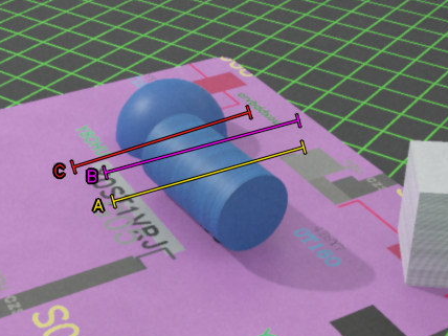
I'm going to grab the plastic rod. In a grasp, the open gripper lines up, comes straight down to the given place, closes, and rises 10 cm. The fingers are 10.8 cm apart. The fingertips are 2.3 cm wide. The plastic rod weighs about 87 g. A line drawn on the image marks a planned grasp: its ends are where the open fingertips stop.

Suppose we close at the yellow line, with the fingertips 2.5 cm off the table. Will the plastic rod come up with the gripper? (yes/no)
yes
